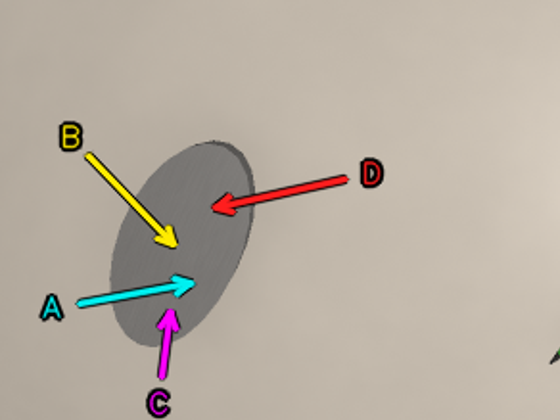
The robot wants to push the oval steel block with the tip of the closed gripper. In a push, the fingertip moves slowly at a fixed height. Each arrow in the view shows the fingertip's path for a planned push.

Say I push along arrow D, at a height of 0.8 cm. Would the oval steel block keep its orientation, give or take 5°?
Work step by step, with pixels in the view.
The push goes from (345, 179) to (215, 207).
In the view, it goes mostly left.
The center of mass is at (179, 246).
The push's line passes above the center of mass.
Pushing left, above the center of mass, turns it counterclockwise.
Answer: No
